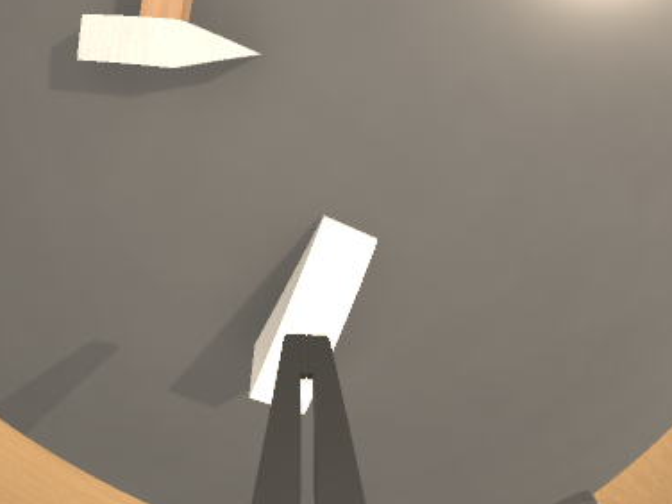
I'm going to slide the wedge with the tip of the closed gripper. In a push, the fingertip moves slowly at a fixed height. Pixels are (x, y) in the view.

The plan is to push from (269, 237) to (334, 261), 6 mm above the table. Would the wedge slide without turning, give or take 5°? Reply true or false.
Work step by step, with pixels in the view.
In the view, it goes mostly right.
The center of mass is at (302, 329). Projected to the push's height, it's at (301, 319).
The push's line passes above the center of mass.
Pushing right, above the center of mass, turns it clockwise.
Answer: false
